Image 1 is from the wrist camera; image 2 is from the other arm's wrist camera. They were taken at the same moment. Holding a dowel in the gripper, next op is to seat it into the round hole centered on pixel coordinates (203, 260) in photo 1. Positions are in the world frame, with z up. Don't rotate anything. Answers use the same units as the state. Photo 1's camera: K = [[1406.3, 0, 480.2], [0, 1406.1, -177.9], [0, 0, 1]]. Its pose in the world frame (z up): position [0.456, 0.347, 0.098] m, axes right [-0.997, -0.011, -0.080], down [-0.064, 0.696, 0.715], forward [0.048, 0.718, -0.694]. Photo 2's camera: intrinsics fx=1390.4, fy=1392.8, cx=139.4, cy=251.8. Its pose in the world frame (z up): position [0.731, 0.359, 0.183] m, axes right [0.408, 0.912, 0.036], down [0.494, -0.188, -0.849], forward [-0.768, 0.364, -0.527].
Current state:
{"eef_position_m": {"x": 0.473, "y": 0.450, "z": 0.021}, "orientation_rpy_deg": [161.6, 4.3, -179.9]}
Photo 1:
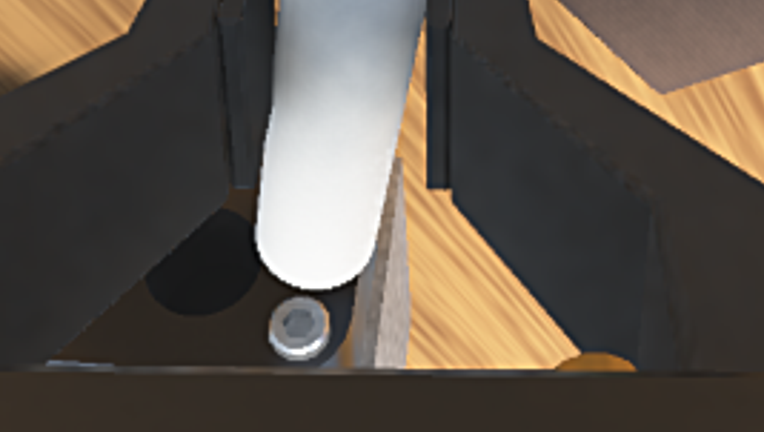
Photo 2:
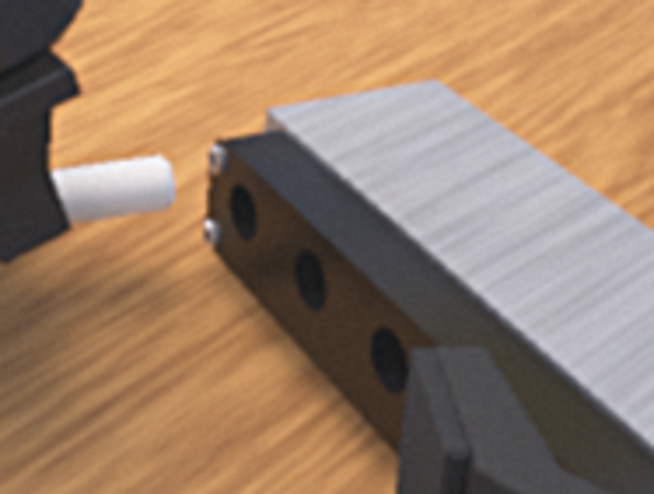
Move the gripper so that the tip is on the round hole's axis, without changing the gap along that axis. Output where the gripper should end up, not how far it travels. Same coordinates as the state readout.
{"x": 0.487, "y": 0.450, "z": 0.018}
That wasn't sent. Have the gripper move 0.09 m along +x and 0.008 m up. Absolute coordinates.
{"x": 0.563, "y": 0.450, "z": 0.029}
